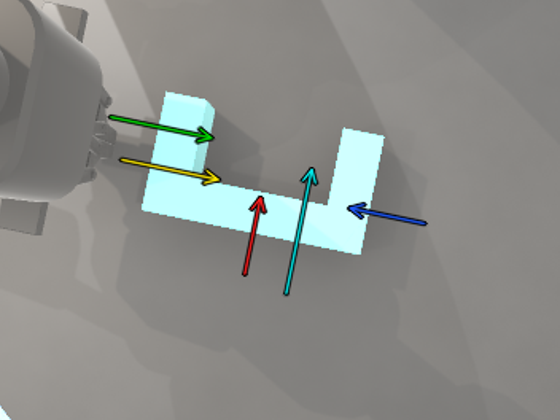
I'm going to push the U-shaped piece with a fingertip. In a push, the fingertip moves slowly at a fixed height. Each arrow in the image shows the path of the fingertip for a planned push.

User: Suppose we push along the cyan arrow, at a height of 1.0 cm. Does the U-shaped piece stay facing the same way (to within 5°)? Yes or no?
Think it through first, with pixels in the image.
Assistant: The push goes from (286, 293) to (311, 169).
In the image, it goes mostly up.
The center of mass is at (262, 189).
The push's line passes right of the center of mass.
Pushing up, right of the center of mass, turns it counterclockwise.
Answer: No
